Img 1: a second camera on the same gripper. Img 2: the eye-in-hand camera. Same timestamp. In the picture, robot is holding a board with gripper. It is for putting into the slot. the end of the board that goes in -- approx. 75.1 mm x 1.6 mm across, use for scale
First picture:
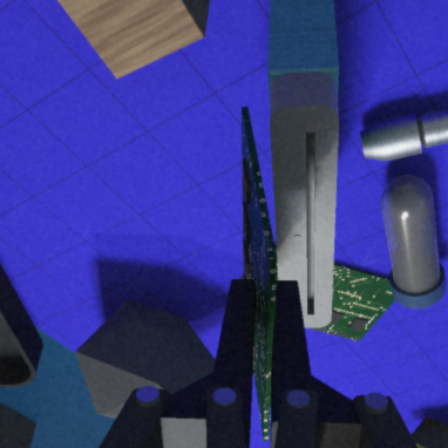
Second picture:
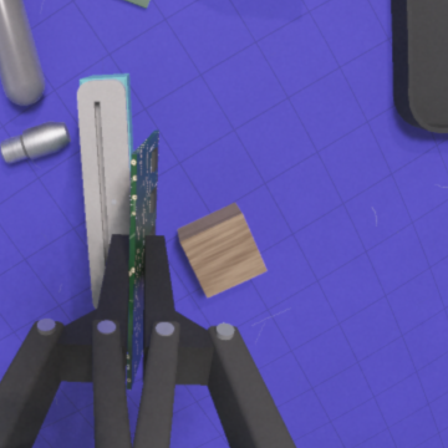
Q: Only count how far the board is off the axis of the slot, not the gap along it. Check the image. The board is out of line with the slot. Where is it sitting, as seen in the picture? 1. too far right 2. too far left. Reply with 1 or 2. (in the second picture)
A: 1
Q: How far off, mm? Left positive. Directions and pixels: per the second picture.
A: -19.7 mm
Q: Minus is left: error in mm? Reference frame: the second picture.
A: 19.7 mm
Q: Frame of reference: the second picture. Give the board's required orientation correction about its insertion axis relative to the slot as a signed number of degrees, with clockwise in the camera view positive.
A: -4°
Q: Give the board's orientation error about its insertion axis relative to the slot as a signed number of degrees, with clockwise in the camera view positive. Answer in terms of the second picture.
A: 4°
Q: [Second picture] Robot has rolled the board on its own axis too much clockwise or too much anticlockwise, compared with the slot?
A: clockwise
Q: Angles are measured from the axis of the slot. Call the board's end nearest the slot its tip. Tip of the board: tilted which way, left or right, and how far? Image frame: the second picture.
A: 9° to the right
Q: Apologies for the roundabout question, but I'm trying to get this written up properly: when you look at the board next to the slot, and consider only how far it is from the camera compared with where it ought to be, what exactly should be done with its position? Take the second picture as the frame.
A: Move it closer to the camera
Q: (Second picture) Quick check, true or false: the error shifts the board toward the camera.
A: False
